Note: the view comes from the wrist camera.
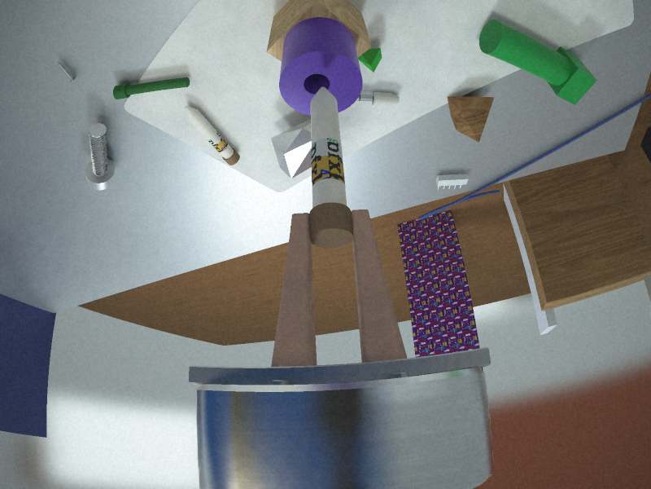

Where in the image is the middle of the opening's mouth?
(316, 84)
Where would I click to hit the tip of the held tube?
(323, 89)
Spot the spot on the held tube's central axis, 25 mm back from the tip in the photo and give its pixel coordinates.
(324, 120)
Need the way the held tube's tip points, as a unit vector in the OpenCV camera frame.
[-0.06, -0.90, 0.44]
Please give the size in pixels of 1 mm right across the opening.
1.8
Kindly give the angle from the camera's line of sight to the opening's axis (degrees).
36
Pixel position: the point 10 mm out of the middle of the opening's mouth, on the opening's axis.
(317, 95)
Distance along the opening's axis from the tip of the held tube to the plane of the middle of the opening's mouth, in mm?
8 mm
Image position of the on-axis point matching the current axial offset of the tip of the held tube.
(317, 92)
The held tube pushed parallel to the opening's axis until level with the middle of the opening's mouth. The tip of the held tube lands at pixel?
(322, 80)
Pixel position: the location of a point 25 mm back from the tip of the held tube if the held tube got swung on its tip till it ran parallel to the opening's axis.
(324, 120)
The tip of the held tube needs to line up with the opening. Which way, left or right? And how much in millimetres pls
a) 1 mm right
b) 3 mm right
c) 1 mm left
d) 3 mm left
d
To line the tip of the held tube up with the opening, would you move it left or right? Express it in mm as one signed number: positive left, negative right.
+3
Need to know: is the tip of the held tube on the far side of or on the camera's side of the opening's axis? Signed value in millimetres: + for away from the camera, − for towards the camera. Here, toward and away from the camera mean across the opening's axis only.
-2
